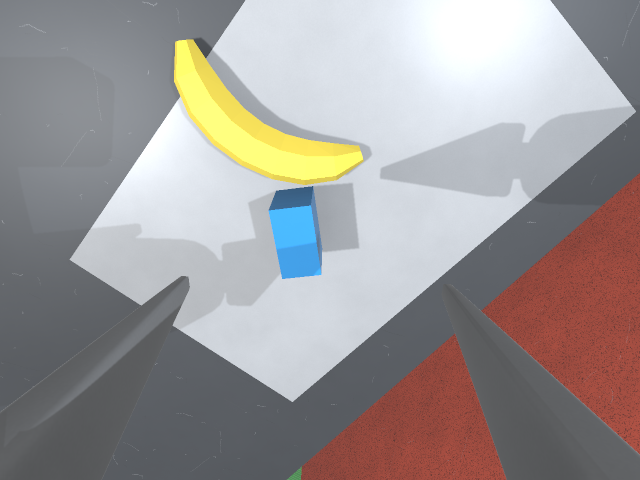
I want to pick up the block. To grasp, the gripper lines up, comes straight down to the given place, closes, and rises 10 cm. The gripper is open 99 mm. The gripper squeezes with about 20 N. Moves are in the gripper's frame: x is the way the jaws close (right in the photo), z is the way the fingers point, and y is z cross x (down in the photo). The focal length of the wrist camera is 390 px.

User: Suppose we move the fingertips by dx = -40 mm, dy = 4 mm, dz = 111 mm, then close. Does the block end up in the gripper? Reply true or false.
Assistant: false

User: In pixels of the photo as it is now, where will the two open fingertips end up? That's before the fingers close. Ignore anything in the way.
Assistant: (183, 196) and (334, 200)

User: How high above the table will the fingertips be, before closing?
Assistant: 16 mm
